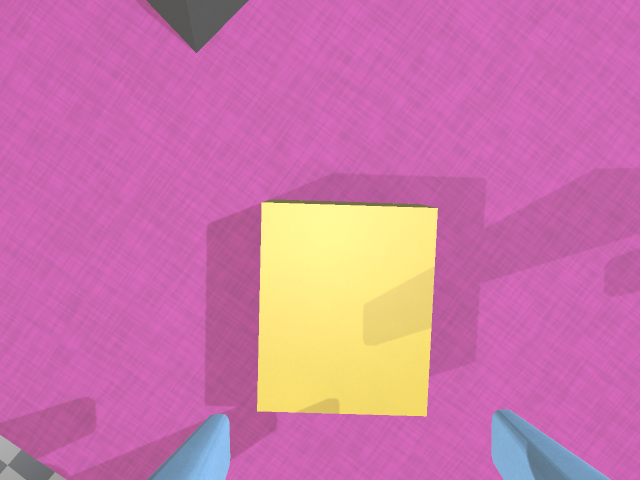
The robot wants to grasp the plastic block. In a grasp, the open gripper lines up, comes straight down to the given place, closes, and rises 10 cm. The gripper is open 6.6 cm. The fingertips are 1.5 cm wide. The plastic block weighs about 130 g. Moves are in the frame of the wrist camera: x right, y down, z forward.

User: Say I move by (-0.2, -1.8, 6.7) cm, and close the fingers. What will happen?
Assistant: It's held firmly, and lifts cleanly.

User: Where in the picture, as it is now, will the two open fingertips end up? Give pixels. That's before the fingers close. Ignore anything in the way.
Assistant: (253, 327) and (432, 324)

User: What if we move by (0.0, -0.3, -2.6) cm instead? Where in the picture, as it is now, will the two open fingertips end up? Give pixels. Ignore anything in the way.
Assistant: (210, 468) and (528, 463)

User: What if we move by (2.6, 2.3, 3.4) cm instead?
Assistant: (330, 474) and (541, 471)

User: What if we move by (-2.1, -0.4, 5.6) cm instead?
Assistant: (194, 371) and (383, 368)

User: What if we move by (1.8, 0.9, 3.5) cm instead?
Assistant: (306, 429) and (517, 426)
